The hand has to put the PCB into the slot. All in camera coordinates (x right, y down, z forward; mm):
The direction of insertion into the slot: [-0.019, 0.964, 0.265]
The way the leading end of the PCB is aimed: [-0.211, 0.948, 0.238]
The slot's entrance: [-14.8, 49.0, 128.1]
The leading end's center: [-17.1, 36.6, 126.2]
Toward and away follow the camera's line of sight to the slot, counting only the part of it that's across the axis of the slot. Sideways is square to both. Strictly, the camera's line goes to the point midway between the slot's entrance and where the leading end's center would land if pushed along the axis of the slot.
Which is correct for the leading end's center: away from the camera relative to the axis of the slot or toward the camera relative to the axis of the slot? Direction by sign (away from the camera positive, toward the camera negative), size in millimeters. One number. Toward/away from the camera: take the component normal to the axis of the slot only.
1.8

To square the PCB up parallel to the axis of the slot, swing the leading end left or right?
right

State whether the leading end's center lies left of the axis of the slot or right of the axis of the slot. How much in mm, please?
2.3 mm left
